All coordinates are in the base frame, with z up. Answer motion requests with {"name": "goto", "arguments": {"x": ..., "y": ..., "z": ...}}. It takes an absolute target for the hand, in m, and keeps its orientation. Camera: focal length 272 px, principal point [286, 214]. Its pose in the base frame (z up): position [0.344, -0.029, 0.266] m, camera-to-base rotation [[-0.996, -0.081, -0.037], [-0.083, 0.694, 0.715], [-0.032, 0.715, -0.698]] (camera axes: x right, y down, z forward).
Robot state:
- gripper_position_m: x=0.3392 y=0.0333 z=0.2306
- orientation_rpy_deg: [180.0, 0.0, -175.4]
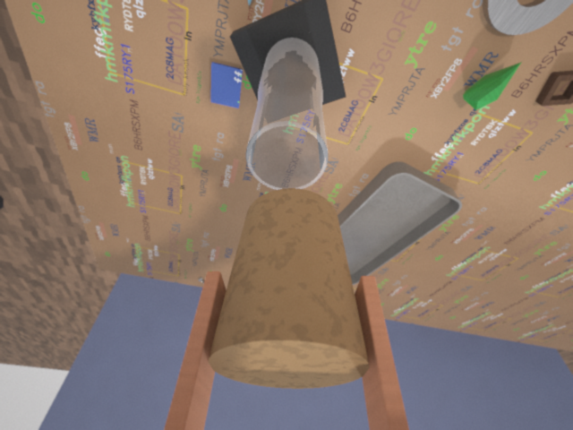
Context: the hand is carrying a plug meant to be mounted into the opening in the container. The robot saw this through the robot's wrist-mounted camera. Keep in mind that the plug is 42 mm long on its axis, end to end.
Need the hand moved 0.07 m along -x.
{"name": "goto", "arguments": {"x": 0.2692, "y": 0.0333, "z": 0.2306}}
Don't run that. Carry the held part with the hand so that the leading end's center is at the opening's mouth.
{"name": "goto", "arguments": {"x": 0.3417, "y": 0.0373, "z": 0.1901}}
